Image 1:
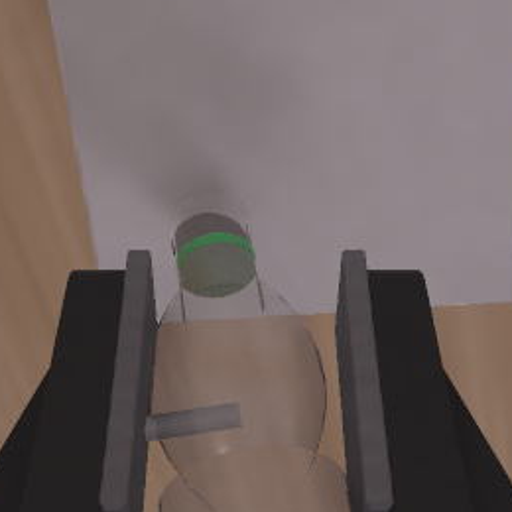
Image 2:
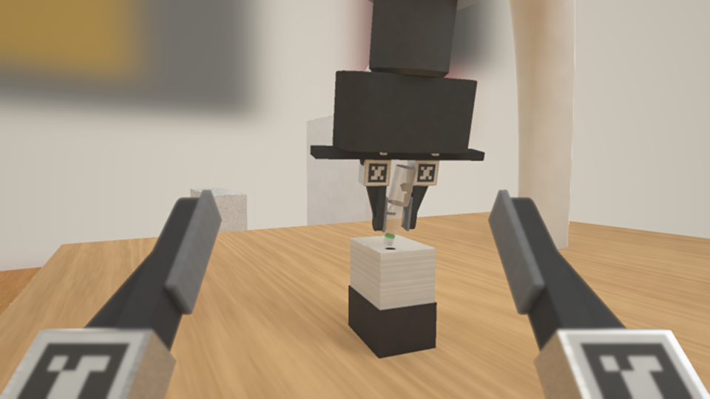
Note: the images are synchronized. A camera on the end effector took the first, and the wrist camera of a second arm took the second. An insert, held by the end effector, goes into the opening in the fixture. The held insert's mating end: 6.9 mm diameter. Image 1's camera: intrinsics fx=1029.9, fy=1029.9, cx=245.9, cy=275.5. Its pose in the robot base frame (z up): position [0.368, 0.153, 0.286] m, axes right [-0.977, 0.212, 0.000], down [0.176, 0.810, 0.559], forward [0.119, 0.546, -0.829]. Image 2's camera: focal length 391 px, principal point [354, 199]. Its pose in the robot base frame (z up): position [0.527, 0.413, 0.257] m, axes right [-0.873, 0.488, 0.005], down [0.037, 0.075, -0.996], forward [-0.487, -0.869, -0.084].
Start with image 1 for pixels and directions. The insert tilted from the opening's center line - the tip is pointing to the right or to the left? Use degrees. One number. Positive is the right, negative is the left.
-9

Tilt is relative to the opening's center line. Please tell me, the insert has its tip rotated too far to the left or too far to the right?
Too far to the left.

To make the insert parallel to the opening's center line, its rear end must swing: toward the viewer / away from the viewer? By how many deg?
Toward, 13°

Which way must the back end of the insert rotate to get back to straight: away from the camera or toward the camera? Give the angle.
Toward the camera, 13°

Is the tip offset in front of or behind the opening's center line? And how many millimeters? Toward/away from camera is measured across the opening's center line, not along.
In front, 4 mm

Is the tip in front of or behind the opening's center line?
In front

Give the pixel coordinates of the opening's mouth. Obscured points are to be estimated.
[210, 245]

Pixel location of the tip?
[209, 220]

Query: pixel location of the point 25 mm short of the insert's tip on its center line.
[246, 454]

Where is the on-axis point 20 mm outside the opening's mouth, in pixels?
[202, 382]

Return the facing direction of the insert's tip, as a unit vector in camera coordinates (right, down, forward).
[-0.13, -0.73, 0.67]

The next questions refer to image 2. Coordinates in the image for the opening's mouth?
[390, 248]

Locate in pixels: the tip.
[388, 243]

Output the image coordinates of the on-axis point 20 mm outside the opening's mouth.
[390, 218]

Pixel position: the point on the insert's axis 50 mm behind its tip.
[405, 171]

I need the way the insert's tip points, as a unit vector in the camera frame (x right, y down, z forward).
[-0.20, 0.95, 0.26]

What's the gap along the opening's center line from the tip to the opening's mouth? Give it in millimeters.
2 mm

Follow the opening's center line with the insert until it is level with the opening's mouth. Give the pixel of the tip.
[388, 247]

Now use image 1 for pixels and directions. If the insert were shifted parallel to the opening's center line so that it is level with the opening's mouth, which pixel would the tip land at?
[210, 206]

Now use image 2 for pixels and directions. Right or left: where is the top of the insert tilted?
right

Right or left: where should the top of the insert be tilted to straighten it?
left
